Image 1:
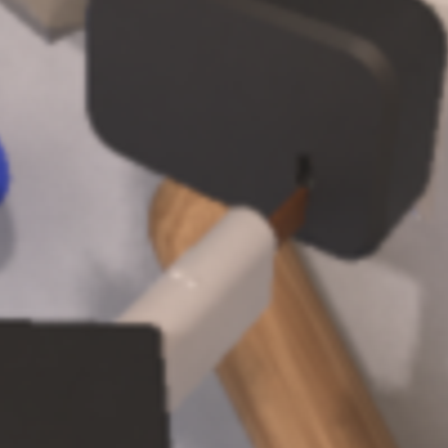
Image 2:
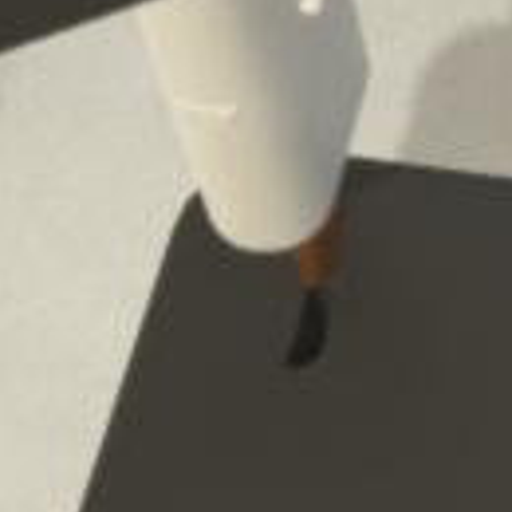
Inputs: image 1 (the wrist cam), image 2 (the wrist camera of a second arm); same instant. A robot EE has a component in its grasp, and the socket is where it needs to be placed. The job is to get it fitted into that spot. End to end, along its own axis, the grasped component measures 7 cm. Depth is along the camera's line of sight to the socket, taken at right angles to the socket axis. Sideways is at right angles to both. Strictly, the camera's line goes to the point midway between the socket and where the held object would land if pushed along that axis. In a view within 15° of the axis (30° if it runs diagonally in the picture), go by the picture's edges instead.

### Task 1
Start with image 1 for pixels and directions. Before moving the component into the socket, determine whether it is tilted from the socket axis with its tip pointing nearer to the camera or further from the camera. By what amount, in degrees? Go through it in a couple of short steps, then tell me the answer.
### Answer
If it were straight, the component would be seen about 44° from end-on
It's seen about 44° from end-on
Its tail end leans 44 - 44 = 0°
So: 0°
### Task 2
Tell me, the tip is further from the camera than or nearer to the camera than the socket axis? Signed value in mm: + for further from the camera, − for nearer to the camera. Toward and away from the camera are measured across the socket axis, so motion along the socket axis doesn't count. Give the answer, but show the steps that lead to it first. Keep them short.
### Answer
Image 1: tip at [302, 203], socket at [303, 173]
Image 2: tip at [326, 251], socket at [313, 320]
Let g be the gap along the axis, d the offset away from image 1's camera, and s the offset to the right in image 1
s ≈ 2.2 mm
In image 1 it looks 2.6 mm out along the axis: 0.68 g + 0.73 d - 0.01 s = 2.6
In image 2 it looks 1.8 mm across the axis (right is positive): 0.87 d - 0.5 s = 1.8
Solving: g = 0.3 mm, d = 3.3 mm
So: 3.3
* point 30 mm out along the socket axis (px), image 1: [158, 318]
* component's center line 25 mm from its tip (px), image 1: [185, 324]
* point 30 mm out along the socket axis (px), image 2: [214, 13]
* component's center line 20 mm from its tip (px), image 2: [267, 54]
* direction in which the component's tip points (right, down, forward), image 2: [0.04, 0.62, 0.79]
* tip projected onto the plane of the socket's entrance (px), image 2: [327, 252]
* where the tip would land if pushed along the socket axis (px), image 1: [302, 202]
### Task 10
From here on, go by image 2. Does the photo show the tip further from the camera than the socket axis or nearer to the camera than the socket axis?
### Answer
further
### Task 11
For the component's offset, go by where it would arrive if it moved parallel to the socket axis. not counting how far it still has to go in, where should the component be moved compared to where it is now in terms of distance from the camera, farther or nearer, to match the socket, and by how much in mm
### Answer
nearer, 3.6 mm
